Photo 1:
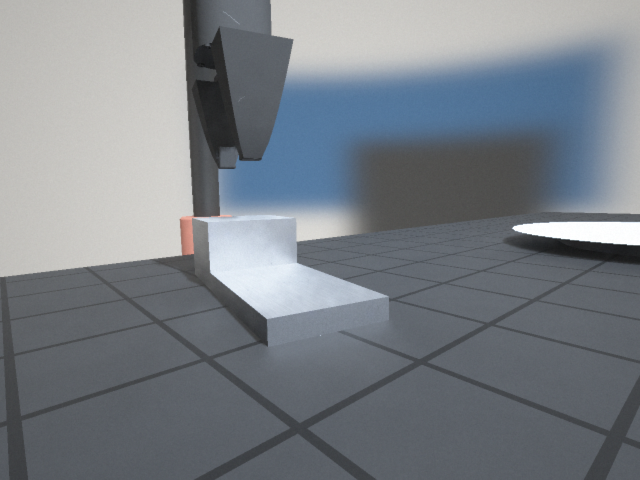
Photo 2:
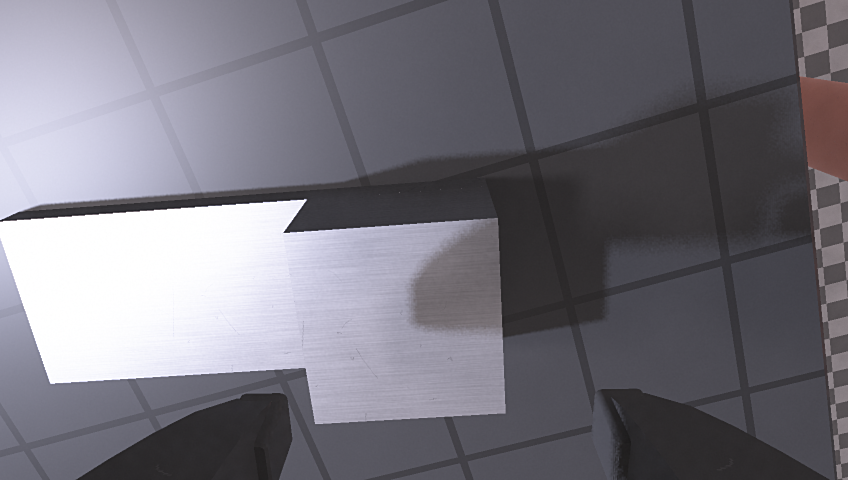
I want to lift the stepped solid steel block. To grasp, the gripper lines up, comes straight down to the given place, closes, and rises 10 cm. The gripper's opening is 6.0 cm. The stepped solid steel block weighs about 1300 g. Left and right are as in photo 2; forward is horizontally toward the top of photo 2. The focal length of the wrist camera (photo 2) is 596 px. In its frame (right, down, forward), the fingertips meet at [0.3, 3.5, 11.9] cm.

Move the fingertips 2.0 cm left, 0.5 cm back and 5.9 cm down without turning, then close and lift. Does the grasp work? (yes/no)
no

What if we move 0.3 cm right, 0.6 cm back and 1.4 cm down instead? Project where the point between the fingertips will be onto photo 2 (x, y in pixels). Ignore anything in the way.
[454, 400]

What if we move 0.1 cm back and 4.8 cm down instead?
[438, 311]

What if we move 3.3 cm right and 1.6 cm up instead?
[634, 474]

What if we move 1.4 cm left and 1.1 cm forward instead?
[368, 367]
